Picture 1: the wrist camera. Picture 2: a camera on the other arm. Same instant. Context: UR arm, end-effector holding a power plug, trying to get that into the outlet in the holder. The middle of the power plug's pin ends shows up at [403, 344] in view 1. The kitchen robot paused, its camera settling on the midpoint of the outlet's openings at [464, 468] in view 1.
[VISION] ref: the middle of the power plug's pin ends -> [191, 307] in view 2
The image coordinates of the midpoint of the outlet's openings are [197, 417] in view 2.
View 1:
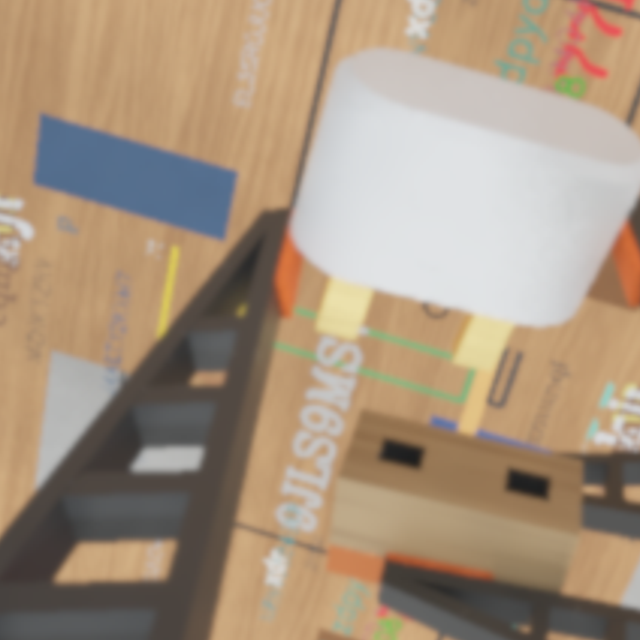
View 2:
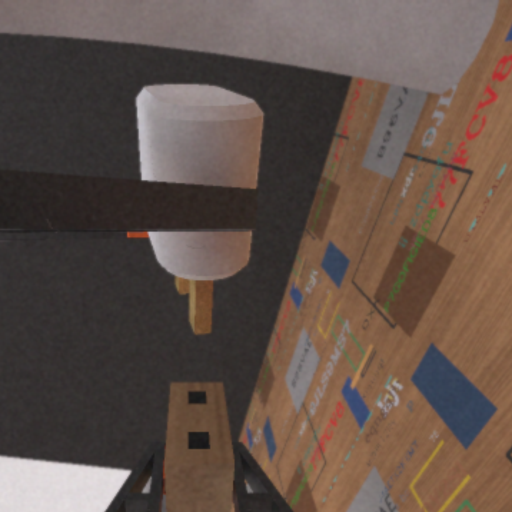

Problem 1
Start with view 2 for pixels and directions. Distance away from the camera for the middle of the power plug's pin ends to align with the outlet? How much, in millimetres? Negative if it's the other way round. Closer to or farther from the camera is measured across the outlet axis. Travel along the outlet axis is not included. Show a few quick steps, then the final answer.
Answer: View 2: tip at [191, 307], outlet at [197, 417]
View 1: tip at [403, 344], outlet at [464, 468]
Let g be the gap along the axis, d the offset away from view 2's camera, and s the offset to the right in view 2
s ≈ -2.0 mm
In view 2 it looks 28.9 mm out along the axis: 0.85 g + 0.52 d + 0.01 s = 28.9
In view 1 it looks -13.5 mm across the axis (right is positive): -1.0 d - 0.01 s = -13.5
Solving: g = 25.8 mm, d = 13.5 mm
So: -13.5
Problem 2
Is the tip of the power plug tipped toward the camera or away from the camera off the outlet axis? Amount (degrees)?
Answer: away, 10 deg
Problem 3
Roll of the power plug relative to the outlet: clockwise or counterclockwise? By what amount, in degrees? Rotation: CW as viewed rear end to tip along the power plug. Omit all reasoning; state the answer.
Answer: counterclockwise, 11 deg
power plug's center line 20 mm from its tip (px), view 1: [443, 246]
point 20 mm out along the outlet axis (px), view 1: [484, 382]
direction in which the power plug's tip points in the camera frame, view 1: [-0.30, 0.81, 0.51]
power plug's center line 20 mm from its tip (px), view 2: [192, 227]
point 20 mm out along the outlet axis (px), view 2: [198, 347]
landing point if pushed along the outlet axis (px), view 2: [191, 393]
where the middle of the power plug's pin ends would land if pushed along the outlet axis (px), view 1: [385, 458]
